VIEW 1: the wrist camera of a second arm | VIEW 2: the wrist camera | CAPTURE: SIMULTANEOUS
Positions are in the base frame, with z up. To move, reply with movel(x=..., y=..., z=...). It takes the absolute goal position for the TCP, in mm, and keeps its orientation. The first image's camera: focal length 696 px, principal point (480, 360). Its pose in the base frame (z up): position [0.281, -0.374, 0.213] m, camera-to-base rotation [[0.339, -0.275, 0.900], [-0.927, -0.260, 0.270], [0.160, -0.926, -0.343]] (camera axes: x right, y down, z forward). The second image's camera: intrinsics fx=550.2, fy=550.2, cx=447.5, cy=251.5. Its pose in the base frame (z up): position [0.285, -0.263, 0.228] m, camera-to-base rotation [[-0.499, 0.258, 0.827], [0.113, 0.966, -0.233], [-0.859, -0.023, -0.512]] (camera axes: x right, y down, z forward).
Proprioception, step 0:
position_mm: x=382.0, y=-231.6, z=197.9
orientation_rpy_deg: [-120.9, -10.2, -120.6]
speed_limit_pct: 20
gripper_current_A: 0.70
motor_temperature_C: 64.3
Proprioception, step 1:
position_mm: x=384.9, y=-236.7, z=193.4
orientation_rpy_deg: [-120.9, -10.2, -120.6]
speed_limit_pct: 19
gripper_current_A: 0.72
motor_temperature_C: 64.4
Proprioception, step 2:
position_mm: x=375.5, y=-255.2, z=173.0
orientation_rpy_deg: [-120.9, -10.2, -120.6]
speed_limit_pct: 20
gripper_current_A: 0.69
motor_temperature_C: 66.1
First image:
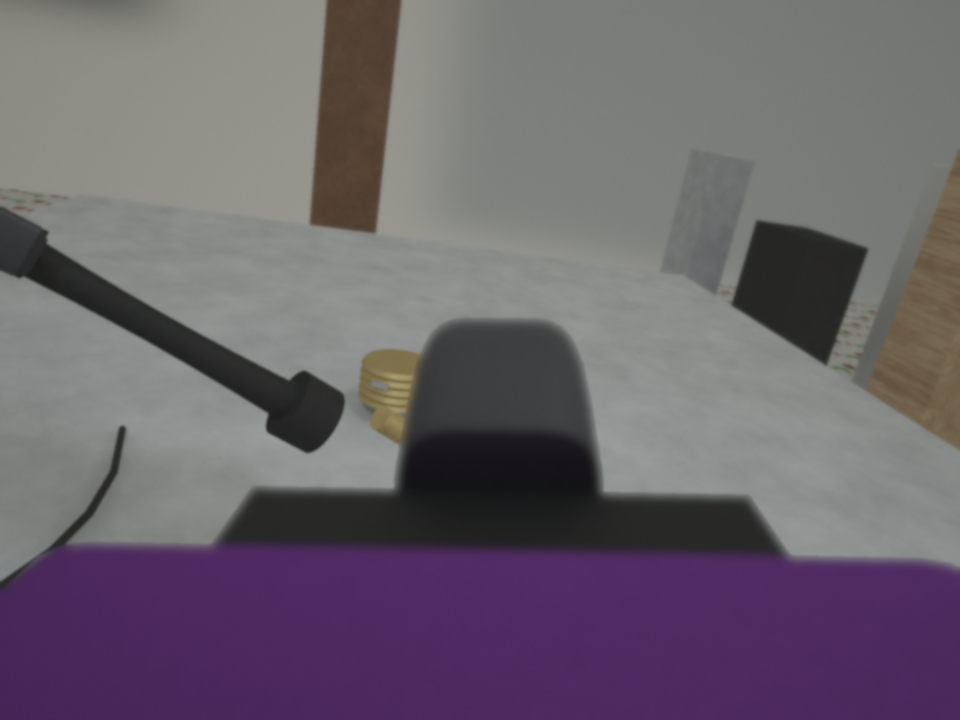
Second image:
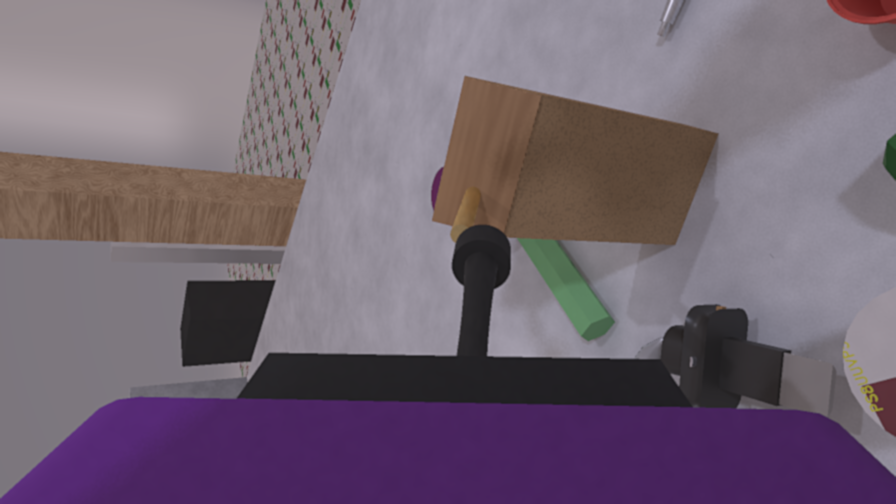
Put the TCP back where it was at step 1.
movel(x=384.9, y=-236.7, z=193.4)
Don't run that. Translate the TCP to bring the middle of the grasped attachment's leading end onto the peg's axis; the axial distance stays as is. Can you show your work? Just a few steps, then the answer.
Now at x=375.5, y=-255.2, z=173.0
Move by x=4.2, y=-1.6, z=6.2
x: 375.5 + 4.2 = 379.7
y: -255.2 - 1.6 = -256.8
z: 173.0 + 6.2 = 179.2
=> movel(x=379.7, y=-256.8, z=179.2)
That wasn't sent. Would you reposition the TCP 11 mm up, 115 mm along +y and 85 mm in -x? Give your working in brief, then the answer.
Now at x=375.5, y=-255.2, z=173.0
Move by x=-85.0, y=115.0, z=11.0
x: 375.5 - 85.0 = 290.5
y: -255.2 + 115.0 = -140.2
z: 173.0 + 11.0 = 184.0
=> movel(x=290.5, y=-140.2, z=184.0)
